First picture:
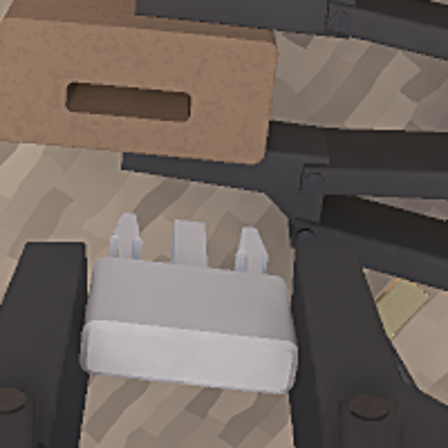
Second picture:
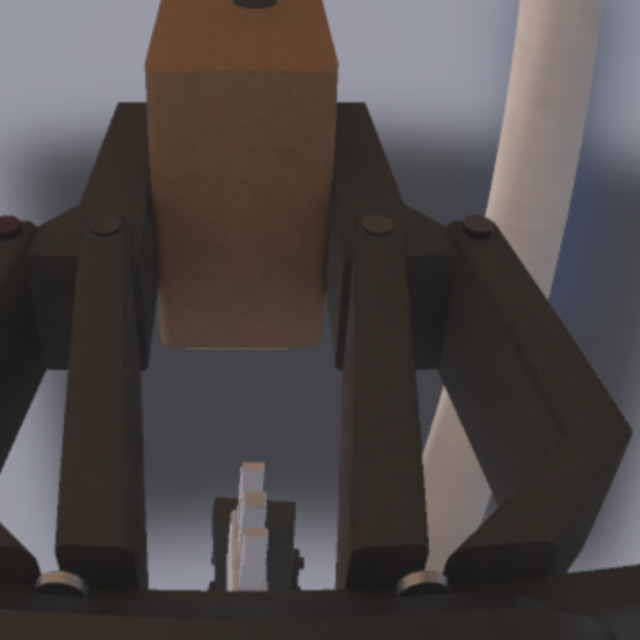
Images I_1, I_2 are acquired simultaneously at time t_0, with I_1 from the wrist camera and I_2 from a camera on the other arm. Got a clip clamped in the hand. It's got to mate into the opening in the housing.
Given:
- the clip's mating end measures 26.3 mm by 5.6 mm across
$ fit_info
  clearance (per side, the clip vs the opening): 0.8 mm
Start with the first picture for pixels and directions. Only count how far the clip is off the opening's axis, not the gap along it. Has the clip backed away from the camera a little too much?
Yes
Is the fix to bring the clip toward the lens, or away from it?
Toward the lens, 1 mm.
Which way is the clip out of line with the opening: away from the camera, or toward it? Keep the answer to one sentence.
It is out of line away from the camera.
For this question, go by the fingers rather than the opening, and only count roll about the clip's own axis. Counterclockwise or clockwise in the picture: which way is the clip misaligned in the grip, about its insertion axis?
clockwise
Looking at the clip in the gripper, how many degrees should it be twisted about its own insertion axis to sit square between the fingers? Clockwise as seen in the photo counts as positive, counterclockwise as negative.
-6°
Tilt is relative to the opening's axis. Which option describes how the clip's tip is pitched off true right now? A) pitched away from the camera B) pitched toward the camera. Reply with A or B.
A
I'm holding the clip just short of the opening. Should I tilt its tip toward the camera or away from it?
Toward the camera.
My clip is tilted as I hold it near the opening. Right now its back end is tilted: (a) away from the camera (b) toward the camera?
b
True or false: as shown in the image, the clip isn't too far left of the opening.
True
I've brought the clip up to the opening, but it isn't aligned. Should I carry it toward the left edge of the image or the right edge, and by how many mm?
The left edge, 14 mm
